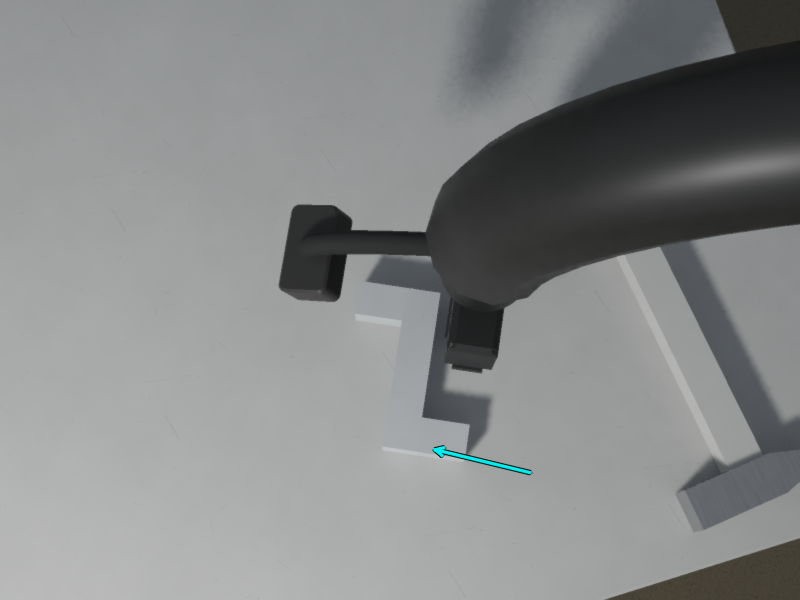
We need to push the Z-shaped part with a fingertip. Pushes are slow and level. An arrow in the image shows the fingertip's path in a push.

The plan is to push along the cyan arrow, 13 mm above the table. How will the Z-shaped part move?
It slides, and turns clockwise by about 15° (seen from above).
